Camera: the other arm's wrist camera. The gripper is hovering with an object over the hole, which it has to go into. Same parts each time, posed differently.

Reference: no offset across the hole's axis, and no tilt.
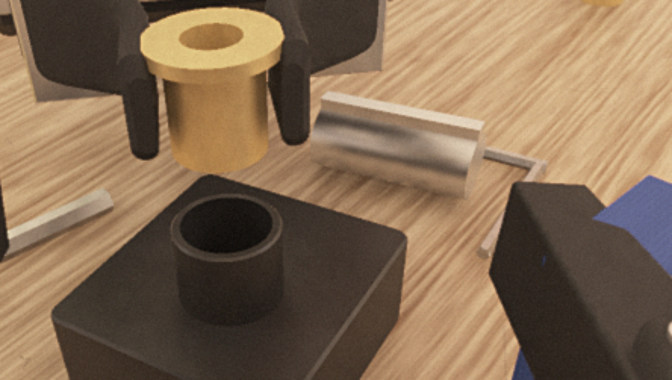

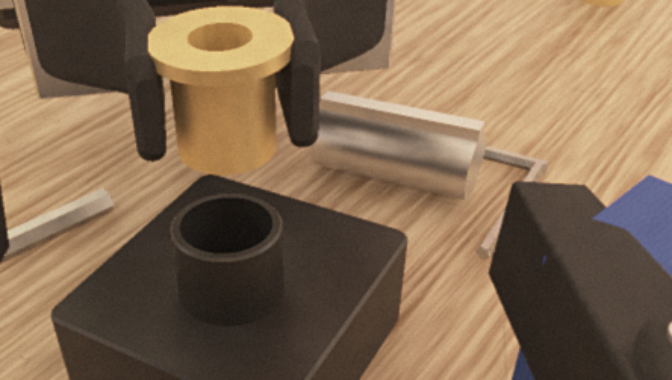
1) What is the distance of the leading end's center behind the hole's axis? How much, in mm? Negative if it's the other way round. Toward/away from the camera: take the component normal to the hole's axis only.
-1.3
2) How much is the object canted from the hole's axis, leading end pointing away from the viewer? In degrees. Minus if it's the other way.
1
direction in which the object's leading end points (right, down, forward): [0.06, 0.74, 0.67]
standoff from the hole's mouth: 14.7 mm

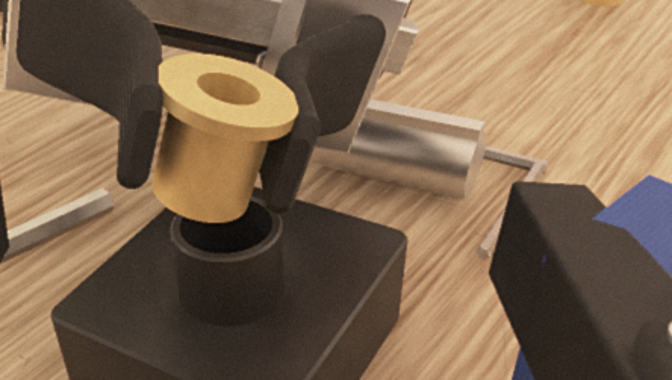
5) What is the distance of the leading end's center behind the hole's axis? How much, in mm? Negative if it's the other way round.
-5.1
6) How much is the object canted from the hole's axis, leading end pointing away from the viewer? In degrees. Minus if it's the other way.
0
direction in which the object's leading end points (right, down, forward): [-0.25, 0.75, 0.62]
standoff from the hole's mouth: 9.9 mm

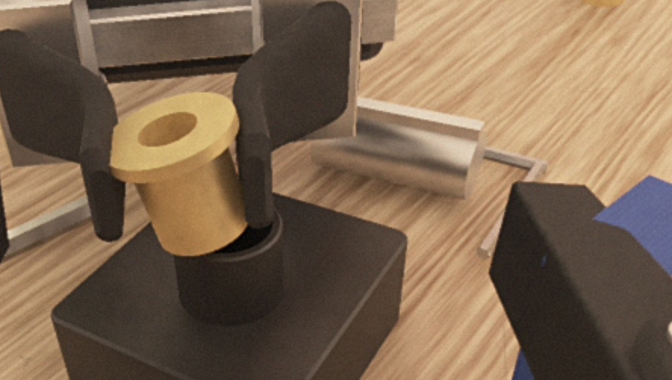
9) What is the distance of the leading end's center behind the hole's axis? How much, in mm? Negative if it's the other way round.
-5.1
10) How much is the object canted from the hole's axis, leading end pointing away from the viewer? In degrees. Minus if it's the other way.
-2
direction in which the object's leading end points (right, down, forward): [0.28, 0.73, 0.62]
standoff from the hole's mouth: 4.1 mm

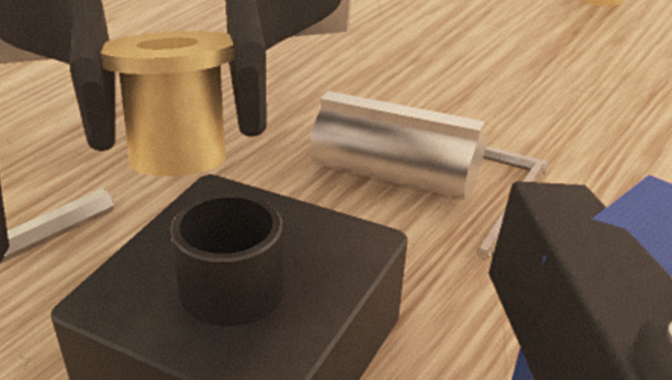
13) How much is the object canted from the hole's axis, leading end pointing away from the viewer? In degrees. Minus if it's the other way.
-13
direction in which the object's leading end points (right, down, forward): [0.05, 0.89, 0.46]
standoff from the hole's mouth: 12.5 mm
